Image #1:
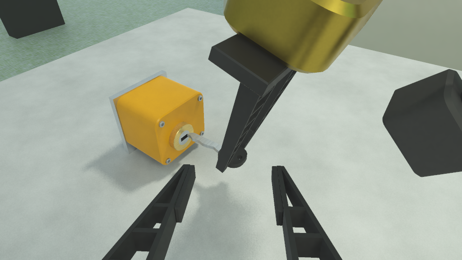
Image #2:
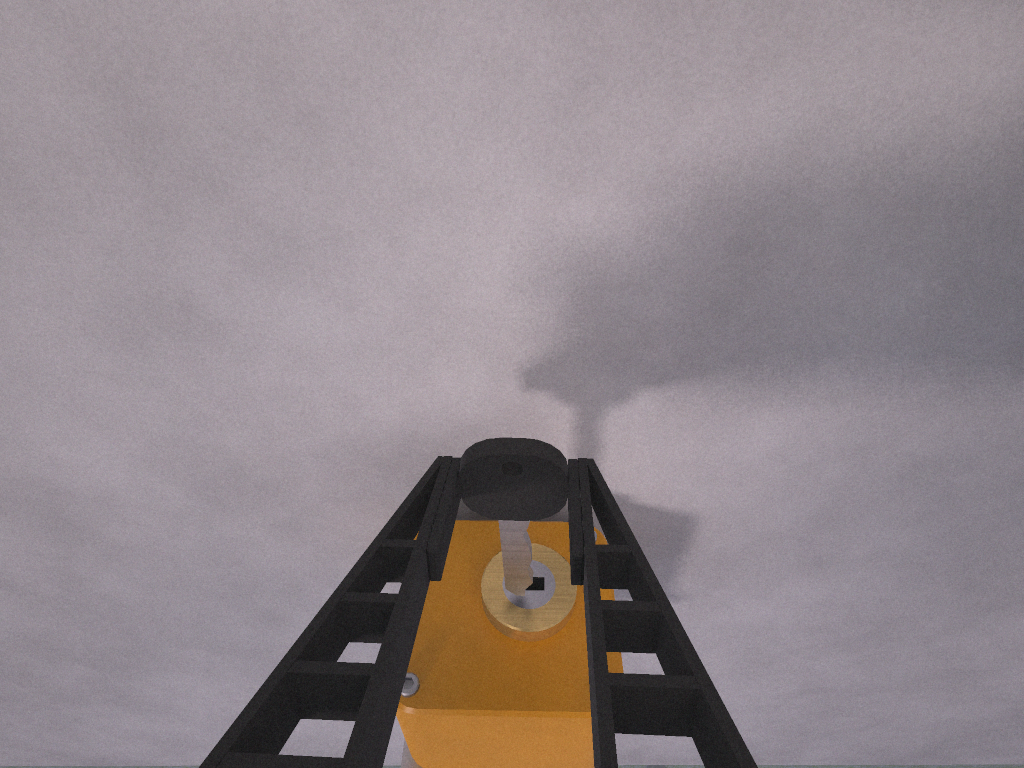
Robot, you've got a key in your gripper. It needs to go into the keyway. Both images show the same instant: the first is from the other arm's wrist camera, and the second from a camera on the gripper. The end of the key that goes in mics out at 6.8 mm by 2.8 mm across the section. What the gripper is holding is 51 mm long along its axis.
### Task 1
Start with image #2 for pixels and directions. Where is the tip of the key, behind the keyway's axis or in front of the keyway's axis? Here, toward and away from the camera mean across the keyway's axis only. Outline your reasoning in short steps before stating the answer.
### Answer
Image #2: tip at (520, 590), keyway at (528, 583)
Image #1: tip at (188, 134), keyway at (184, 137)
Let g be the gap along the axis, d the offset away from image #2's camera, and s the offset to the right in image #2
s ≈ -1.8 mm
In image #2 it looks -1.5 mm out along the axis: 0.48 g + 0.88 d + 0.01 s = -1.5
In image #1 it looks 1.9 mm out along the axis: 0.84 g + 0.42 d - 0.35 s = 1.9
Solving: g = 3.2 mm, d = -3.4 mm
So: In front

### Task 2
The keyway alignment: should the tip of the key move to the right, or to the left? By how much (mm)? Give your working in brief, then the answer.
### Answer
Tip at (520, 590), keyway at (528, 583)
Gap along the axis ≈ 3.2 mm
Pushed straight in, it lands at (520, 596)
Its miss has a component of 7.7 px to the left
Scale that way ≈ 4.19 px/mm
Offset = 7.7 / 4.19 = 1.8 mm
So: 1.8 mm right

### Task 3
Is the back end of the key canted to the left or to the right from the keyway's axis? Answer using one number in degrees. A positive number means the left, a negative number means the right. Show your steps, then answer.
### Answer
Tip at (520, 590)
50 mm back along its center line: (511, 450)
If it were straight, that would be at (524, 448)
The difference has a component of 12.8 px to the left
At about 5.73 px/mm, that's 12.8 / 5.73 = 2.2 mm
Its back end leans asin(2.2 / 50) = 3° that way, so its tip points to the right
So: 3

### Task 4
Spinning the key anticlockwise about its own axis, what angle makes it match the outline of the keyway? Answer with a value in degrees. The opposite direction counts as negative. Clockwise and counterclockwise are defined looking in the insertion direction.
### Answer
2
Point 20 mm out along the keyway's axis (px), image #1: (203, 148)
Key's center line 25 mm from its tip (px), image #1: (214, 147)
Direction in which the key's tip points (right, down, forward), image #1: [-0.84, -0.36, 0.40]
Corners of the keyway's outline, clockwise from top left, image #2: (513, 576), (544, 577), (544, 590), (513, 590)
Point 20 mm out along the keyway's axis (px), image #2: (531, 537)
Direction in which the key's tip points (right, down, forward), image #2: [0.04, 0.73, 0.68]
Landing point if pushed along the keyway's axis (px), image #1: (185, 133)
